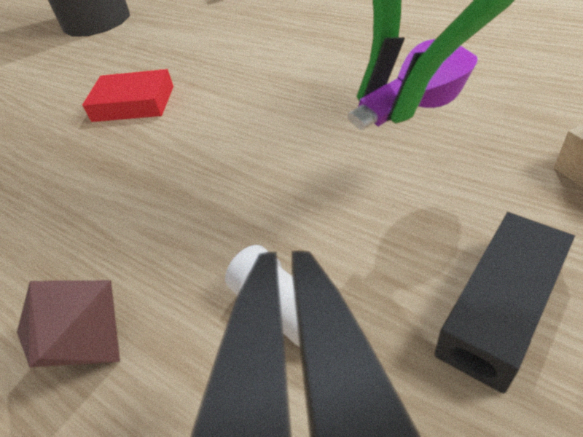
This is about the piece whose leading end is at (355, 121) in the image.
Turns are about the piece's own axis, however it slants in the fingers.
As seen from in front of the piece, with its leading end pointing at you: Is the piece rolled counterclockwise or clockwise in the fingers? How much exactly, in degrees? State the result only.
clockwise, 8°

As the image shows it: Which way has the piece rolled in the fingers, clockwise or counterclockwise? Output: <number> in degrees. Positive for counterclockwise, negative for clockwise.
-8
